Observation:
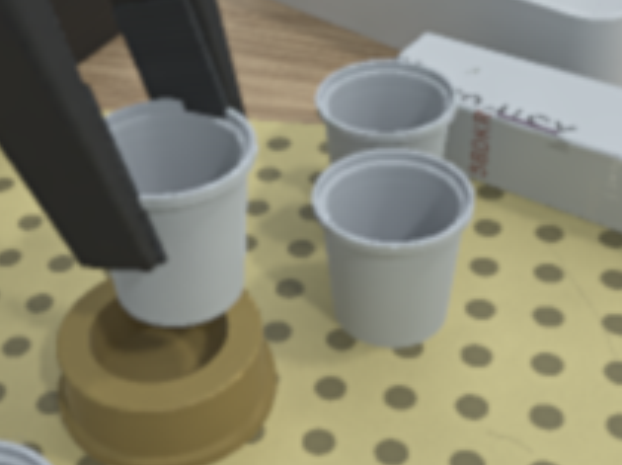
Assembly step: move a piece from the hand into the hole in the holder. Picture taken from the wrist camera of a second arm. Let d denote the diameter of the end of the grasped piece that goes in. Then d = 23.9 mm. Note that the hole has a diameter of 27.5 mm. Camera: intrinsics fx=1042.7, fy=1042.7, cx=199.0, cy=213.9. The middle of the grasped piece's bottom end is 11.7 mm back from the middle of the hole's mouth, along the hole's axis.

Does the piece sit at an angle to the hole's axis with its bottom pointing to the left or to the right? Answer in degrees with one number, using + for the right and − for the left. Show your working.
Bottom at [180, 282]
30 mm back along its center line: [164, 147]
If it were straight, that would be at [161, 151]
The difference has a component of 4.1 px to the right
At about 5.89 px/mm, that's 4.1 / 5.89 = 0.7 mm
Its back end leans asin(0.7 / 30) = 1° that way, so its bottom points to the left
So: -1
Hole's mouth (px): [158, 330]
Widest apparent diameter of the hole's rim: 141 px
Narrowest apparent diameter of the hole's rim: 98 px
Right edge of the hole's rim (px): [227, 319]
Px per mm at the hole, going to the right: 5.2
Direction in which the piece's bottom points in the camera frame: [0.08, 0.80, 0.59]
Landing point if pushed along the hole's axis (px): [186, 327]
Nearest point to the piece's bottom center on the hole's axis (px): [150, 286]
